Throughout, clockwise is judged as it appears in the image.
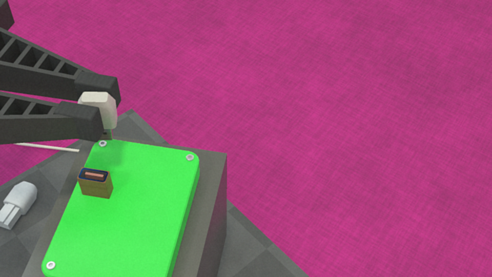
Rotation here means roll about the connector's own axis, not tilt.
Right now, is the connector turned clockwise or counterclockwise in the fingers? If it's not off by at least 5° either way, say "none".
Counterclockwise

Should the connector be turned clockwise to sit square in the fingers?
Yes
